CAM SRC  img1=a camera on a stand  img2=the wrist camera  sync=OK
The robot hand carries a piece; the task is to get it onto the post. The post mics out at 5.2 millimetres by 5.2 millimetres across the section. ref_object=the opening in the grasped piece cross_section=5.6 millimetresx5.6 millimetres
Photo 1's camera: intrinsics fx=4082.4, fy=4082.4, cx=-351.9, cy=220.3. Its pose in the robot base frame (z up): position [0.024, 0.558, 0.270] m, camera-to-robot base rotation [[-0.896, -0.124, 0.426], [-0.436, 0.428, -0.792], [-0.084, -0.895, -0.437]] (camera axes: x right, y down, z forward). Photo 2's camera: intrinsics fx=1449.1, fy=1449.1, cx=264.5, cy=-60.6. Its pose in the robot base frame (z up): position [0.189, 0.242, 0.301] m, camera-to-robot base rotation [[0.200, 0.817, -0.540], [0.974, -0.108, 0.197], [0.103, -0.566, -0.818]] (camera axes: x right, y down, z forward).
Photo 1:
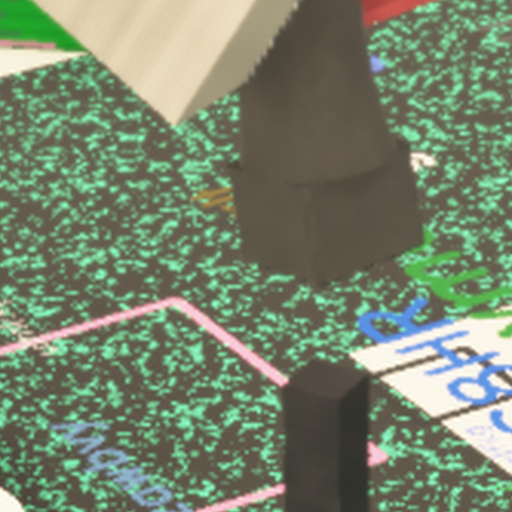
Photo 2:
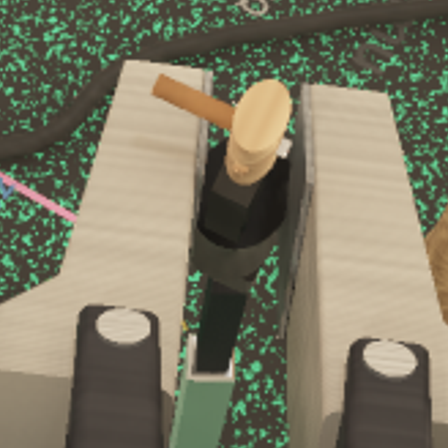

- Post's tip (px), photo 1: (325, 379)
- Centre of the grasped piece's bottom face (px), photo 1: (334, 253)
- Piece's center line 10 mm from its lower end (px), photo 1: (314, 138)
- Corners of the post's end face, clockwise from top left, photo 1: (282, 385), (313, 359), (369, 373), (338, 400)
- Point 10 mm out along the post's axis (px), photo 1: (324, 271)
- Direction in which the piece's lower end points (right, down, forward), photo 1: [0.21, 0.93, 0.31]
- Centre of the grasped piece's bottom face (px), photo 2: (228, 241)
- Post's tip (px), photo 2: (229, 275)
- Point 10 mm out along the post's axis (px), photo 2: (235, 248)
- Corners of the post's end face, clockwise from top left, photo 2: (211, 257), (248, 258), (248, 294), (210, 292)
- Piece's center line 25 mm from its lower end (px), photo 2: (240, 195)
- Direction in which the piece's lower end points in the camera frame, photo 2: [-0.08, 0.41, 0.91]
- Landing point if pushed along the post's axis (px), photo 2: (221, 273)
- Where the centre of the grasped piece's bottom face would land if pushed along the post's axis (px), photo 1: (336, 374)
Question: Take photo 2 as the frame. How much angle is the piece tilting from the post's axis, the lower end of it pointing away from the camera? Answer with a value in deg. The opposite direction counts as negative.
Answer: 10
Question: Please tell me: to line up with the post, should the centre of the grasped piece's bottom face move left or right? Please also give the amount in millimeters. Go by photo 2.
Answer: 1.2 mm right
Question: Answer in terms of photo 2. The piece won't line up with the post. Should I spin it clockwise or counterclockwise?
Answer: Spin it 24° counterclockwise.
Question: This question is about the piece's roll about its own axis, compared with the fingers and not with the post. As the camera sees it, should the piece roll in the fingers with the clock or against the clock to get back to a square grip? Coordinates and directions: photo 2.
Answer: against the clock
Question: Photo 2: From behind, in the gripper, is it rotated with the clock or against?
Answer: with
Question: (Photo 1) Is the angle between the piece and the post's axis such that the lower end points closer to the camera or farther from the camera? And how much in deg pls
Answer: 6° closer
